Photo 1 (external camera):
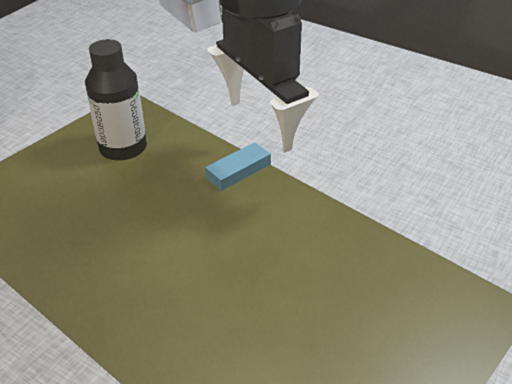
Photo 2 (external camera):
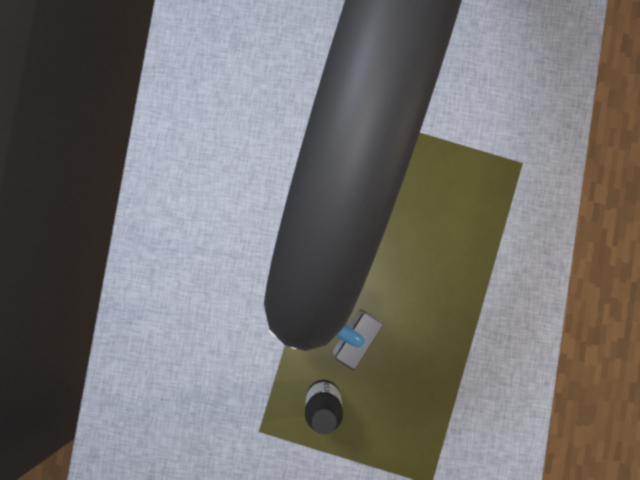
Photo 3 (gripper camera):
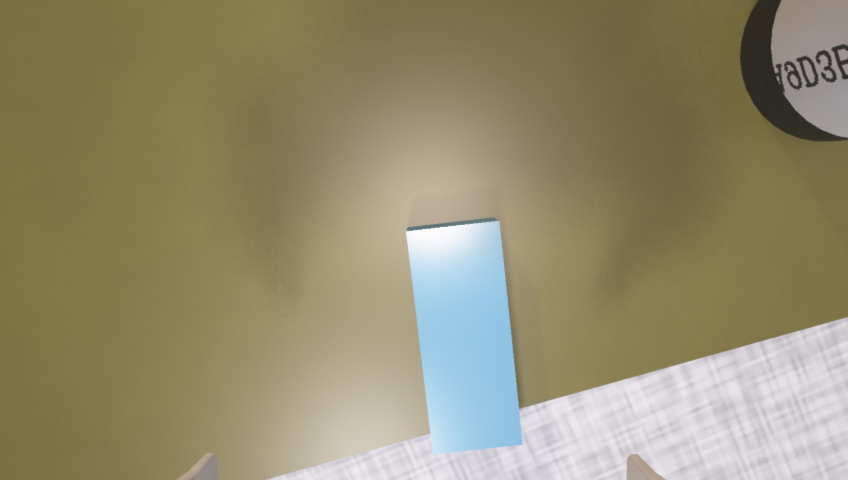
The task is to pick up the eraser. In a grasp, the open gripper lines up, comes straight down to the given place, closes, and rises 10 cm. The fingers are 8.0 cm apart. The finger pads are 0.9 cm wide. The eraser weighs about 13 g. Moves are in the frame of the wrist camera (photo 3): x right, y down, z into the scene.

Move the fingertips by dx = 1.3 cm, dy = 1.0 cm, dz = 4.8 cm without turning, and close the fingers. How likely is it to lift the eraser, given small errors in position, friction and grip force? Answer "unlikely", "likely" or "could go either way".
could go either way
